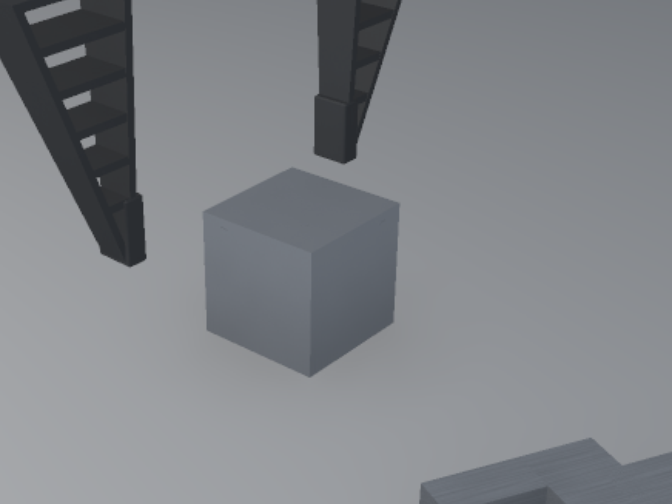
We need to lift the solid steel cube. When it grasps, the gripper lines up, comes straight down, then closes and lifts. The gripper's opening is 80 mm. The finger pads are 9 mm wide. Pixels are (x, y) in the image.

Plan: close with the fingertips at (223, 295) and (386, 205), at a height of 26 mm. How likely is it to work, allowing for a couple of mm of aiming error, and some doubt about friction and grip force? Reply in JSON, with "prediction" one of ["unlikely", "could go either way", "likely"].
{"prediction": "likely"}
